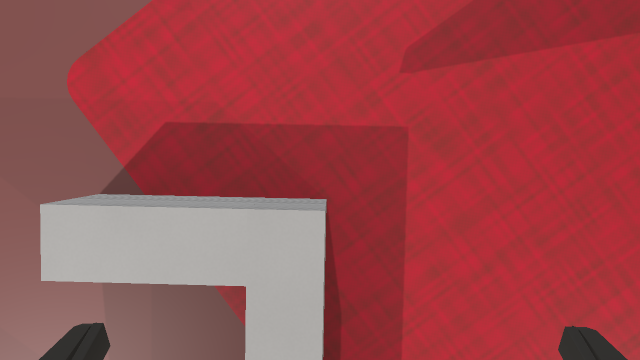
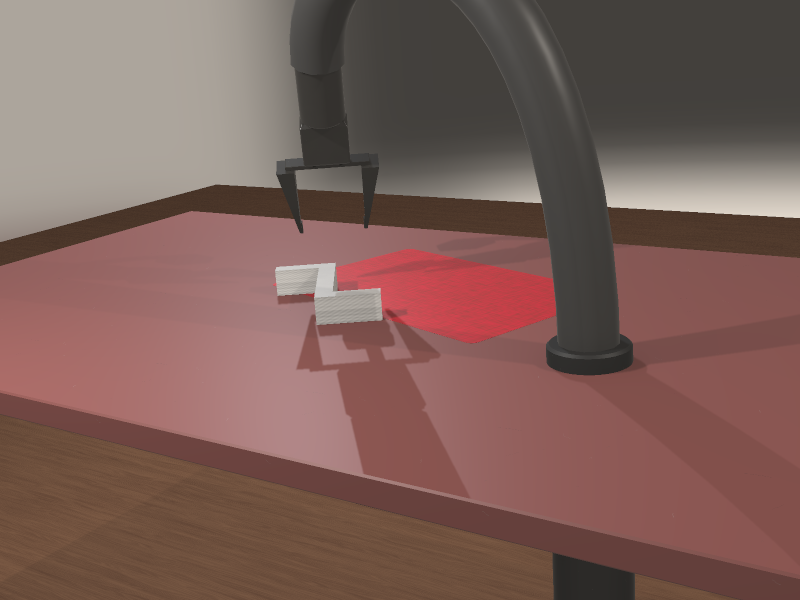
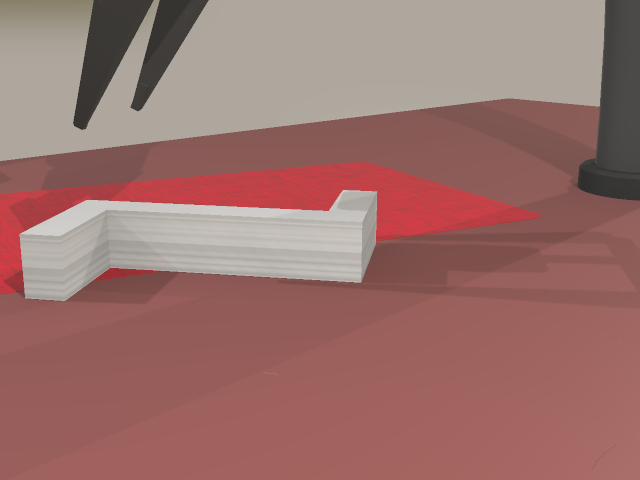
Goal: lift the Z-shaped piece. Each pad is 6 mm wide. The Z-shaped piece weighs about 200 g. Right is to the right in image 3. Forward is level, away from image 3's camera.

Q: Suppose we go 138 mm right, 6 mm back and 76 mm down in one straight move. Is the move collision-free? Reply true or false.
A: false
